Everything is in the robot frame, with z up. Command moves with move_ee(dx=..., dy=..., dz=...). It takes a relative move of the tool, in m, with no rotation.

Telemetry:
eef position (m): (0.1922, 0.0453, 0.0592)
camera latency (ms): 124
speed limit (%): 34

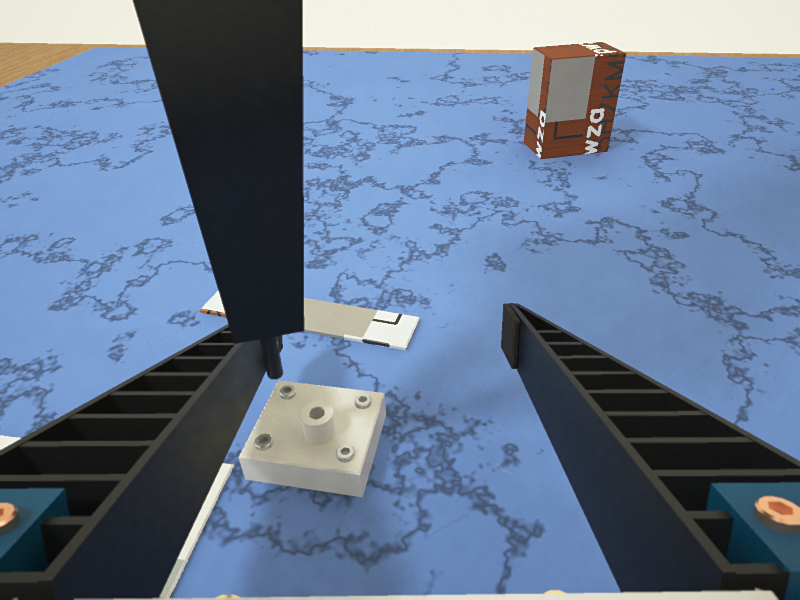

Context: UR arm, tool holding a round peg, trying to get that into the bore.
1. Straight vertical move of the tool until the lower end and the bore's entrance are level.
move_ee(dx=0.0000, dy=0.0000, dz=-0.0186)
